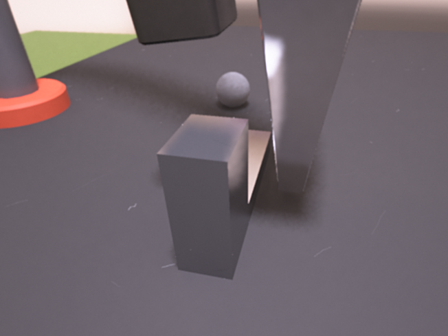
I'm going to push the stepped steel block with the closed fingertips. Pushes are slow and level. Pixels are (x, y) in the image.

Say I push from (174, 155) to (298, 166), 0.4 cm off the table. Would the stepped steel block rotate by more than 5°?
Yes
